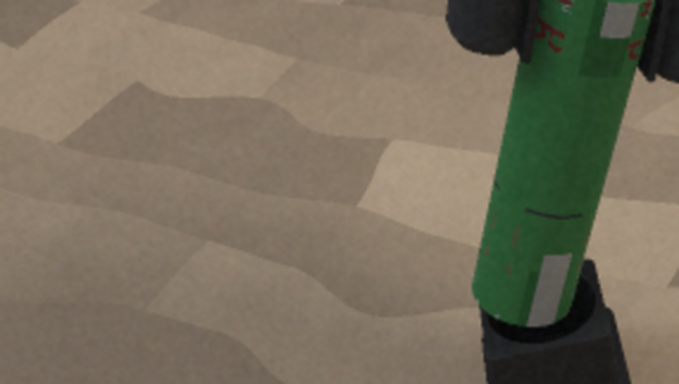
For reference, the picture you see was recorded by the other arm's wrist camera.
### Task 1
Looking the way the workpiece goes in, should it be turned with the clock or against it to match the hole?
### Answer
Against it

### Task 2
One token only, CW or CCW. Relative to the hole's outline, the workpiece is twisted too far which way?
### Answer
CW

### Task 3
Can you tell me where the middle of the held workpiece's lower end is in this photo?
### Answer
[522, 293]

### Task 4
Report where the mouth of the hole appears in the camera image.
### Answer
[541, 305]

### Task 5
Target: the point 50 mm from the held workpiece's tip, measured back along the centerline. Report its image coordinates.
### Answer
[577, 63]

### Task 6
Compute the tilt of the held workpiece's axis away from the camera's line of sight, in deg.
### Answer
51°

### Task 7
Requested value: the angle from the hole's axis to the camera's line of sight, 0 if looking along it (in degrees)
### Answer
49°

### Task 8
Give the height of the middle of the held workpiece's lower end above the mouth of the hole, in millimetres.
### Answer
3 mm

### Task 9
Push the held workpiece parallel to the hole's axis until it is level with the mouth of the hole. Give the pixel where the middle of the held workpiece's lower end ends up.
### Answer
[525, 306]

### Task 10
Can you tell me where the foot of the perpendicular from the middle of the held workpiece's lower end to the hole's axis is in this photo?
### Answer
[538, 292]
